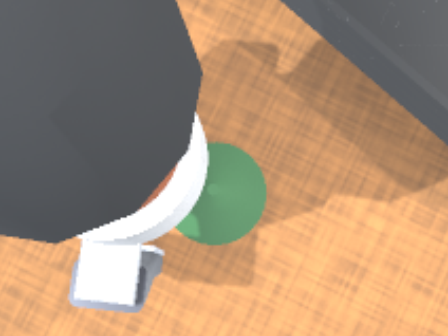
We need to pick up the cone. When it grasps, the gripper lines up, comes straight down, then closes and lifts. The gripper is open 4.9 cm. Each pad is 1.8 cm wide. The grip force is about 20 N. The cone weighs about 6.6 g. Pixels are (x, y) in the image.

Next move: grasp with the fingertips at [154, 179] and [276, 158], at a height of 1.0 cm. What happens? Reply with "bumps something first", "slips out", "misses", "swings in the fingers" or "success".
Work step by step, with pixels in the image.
Way in: clear.
The fingers overlap it by 0.5 cm from their tips.
They meet a corner or a slope.
That's too steep for friction to hold.
Answer: slips out
